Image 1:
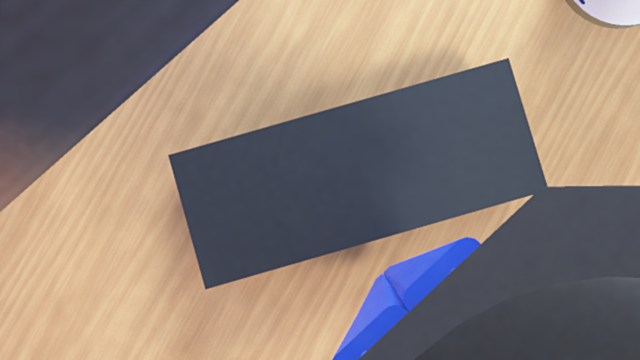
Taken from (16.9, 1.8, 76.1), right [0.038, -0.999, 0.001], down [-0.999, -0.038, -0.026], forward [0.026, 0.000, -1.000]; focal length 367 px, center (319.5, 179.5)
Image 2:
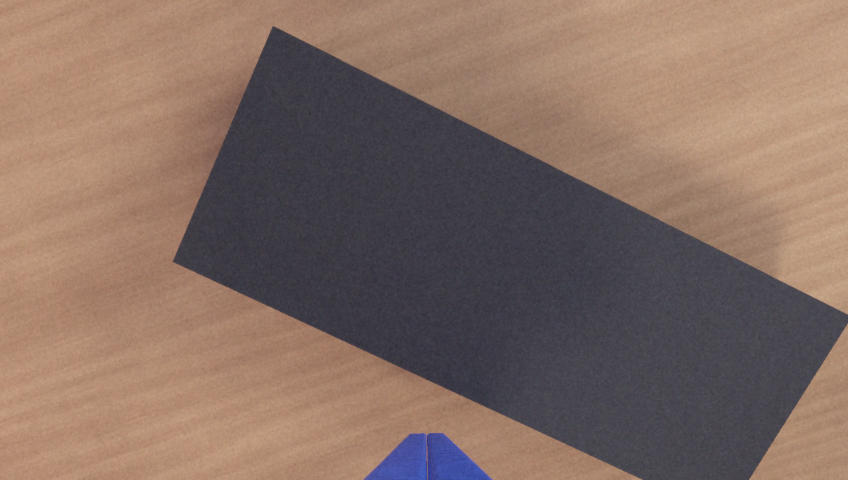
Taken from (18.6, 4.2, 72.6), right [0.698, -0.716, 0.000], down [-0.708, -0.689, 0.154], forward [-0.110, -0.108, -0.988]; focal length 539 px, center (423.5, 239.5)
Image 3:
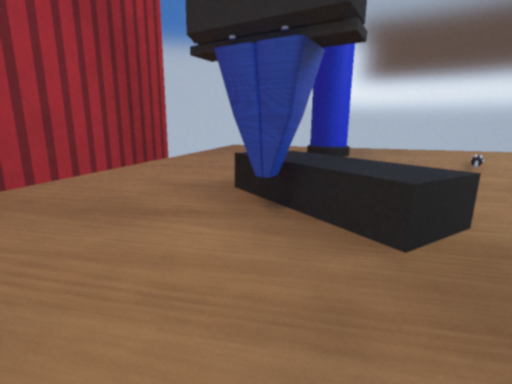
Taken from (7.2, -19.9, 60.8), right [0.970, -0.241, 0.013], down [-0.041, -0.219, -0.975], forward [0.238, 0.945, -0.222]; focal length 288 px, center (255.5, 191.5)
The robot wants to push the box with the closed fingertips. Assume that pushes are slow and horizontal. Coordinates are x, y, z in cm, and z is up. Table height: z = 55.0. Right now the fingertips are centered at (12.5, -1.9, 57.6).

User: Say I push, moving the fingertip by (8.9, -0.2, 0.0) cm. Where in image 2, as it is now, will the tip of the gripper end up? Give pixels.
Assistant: (651, 245)

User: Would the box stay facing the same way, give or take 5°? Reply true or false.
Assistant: false
